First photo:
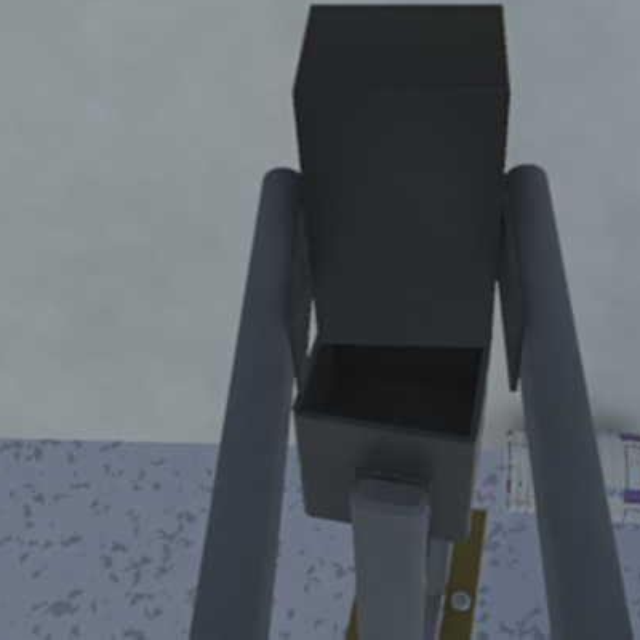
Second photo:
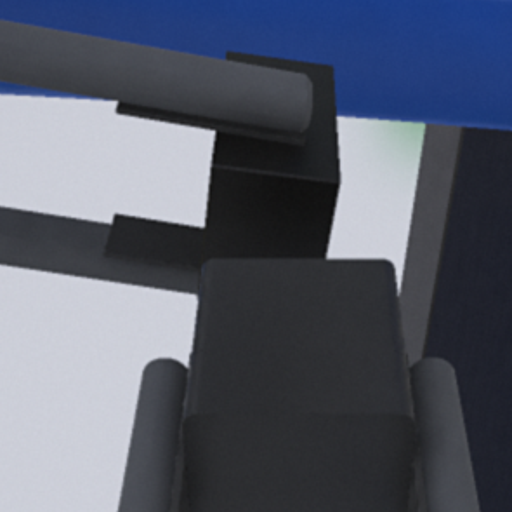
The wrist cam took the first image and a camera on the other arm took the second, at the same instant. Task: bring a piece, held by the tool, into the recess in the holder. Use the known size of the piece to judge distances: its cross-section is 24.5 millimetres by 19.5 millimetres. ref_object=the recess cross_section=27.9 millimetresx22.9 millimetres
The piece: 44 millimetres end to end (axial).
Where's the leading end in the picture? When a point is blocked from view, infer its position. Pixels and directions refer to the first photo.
(406, 296)

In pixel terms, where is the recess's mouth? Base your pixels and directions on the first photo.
(396, 368)

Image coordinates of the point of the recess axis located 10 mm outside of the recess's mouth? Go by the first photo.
(396, 329)

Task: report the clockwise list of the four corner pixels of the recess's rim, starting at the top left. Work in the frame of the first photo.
(331, 308), (486, 330), (469, 437), (298, 410)

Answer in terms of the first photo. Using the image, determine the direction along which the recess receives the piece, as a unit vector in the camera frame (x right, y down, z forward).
[0.02, 0.75, 0.66]

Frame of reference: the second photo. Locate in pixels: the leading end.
(266, 244)

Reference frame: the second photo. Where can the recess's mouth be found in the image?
(298, 350)

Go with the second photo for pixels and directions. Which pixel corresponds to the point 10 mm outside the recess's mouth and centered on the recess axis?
(298, 308)

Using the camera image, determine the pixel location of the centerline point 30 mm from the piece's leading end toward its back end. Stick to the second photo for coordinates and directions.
(270, 154)

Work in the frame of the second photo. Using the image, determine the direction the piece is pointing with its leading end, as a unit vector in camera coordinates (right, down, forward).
[0.00, 0.62, -0.78]

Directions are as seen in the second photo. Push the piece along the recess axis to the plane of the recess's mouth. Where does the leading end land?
(261, 336)

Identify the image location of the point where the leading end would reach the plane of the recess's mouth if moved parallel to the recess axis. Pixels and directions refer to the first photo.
(405, 394)

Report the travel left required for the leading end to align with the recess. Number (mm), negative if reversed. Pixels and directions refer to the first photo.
1.5

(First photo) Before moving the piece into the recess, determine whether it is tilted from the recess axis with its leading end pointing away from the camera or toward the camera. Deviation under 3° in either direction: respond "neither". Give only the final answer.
neither

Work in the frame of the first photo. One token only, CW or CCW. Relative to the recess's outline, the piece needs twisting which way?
CW

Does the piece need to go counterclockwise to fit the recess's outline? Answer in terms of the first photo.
No

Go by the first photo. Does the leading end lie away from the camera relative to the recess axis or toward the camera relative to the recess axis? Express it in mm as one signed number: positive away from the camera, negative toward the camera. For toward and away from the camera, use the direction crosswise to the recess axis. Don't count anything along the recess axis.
-5.4

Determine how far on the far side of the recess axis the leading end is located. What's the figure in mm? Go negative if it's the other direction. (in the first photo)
-5.4

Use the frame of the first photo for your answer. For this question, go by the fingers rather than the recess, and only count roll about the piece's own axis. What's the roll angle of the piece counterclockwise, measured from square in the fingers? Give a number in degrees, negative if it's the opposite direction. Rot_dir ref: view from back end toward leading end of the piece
-2

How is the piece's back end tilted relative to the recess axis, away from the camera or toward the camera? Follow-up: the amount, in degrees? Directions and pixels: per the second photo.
Away, 1°
